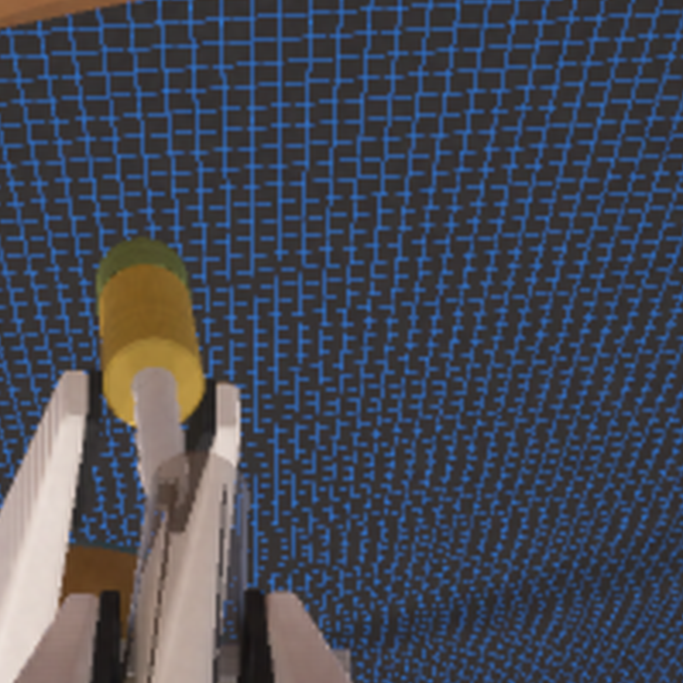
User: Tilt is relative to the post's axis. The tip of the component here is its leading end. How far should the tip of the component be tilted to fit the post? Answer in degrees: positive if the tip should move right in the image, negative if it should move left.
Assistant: -6.3°

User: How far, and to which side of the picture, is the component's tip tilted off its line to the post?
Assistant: 6.3° to the right

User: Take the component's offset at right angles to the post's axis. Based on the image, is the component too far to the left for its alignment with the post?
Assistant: No

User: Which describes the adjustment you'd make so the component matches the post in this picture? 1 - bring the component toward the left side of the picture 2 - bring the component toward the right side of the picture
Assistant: 1

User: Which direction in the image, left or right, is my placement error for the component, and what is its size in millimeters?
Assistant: Right, 3.9 mm

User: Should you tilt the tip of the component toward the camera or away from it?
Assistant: toward
